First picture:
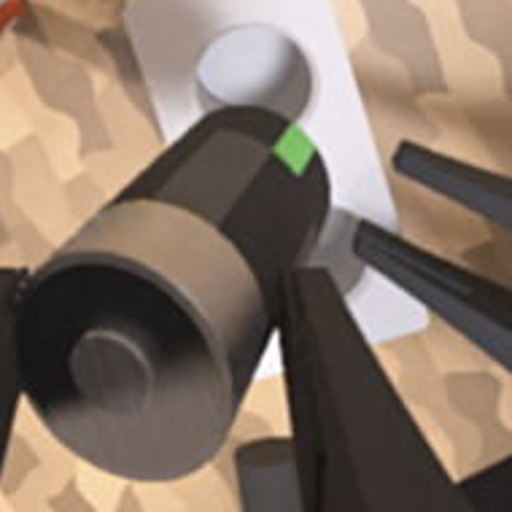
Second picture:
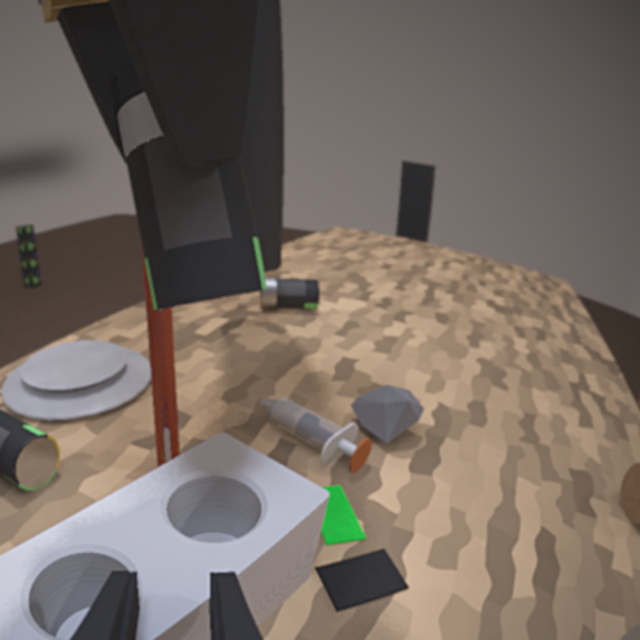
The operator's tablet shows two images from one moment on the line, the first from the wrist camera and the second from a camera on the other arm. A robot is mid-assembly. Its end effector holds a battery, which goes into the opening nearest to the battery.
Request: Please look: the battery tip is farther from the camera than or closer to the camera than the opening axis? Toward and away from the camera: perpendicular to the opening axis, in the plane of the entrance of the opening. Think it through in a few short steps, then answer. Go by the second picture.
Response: The second picture: leading end at x=210, y=300, opening at x=214, y=503
The first picture: leading end at x=250, y=182, opening at x=254, y=86
Let g be the gap along the axis, d the offset away from the second picture's camera, and s the offset to the right in the second picture
s ≈ -0.9 mm
In the second picture it looks 57.1 mm out along the axis: 0.72 g + 0.7 d = 57.1
In the first picture it looks 18.3 mm out along the axis: 0.3 g - 0.64 d - 0.71 s = 18.3
Solving: g = 72.9 mm, d = 6.6 mm
Answer: farther
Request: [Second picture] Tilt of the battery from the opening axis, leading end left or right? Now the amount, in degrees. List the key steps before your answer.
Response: Leading end at x=210, y=300
30 mm back along its center line: x=191, y=200
If it were straight, that would be at x=209, y=196
The difference has a component of 18.9 px left
At about 3.6 px/mm, that's 18.9 / 3.6 = 5.2 mm
Its tail end leans asin(5.2 / 30) = 10° that way, so its leading end points right
Answer: right, 10°
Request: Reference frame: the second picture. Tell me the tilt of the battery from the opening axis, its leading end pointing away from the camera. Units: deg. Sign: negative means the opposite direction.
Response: -19
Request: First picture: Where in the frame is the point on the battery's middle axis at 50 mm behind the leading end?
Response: x=148, y=322
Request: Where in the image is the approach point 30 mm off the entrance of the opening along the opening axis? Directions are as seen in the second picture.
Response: x=214, y=435
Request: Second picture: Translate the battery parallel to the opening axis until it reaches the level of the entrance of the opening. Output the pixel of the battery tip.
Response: x=211, y=490
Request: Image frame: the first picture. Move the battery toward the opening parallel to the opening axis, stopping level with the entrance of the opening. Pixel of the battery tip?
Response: x=231, y=79
